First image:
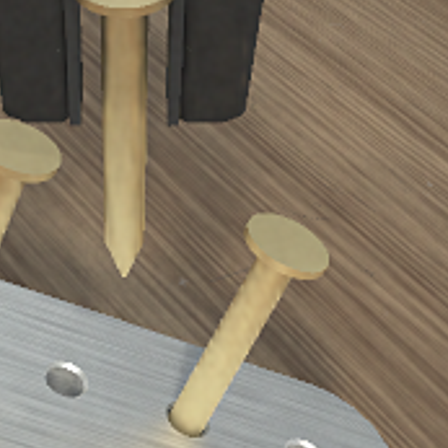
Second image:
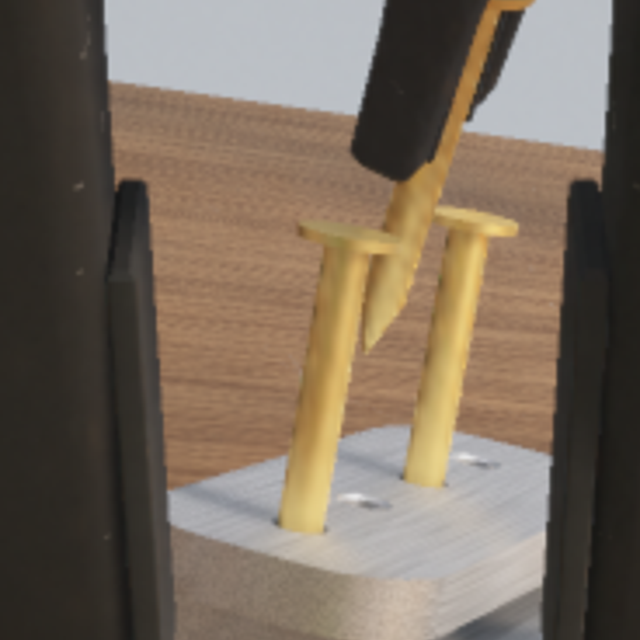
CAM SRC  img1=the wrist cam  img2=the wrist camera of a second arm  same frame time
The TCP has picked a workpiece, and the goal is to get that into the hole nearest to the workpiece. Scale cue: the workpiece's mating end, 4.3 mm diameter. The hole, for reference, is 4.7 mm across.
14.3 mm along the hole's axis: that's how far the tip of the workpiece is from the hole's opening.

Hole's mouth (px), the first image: (66, 379)
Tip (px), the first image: (124, 275)
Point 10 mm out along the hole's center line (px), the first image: (96, 317)
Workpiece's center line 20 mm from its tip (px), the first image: (124, 151)
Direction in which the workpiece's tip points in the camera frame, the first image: [0.00, 0.73, 0.68]
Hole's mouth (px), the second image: (364, 501)
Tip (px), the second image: (365, 351)
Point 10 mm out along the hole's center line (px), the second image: (382, 403)
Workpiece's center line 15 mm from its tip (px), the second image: (406, 224)
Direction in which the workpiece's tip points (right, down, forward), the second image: [-0.25, 0.72, 0.65]
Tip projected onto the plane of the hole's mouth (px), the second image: (340, 491)
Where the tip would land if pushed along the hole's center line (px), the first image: (80, 363)

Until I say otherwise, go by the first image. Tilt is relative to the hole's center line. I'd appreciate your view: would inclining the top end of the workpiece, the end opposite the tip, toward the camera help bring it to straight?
No

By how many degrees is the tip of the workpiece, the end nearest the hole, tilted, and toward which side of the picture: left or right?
15.9° to the right

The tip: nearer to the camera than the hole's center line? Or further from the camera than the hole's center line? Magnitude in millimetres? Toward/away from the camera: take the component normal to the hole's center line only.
3.6 mm further

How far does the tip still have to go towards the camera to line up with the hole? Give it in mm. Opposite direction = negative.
3.6

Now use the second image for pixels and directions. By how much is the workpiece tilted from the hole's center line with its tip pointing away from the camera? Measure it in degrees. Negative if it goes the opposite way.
24.6
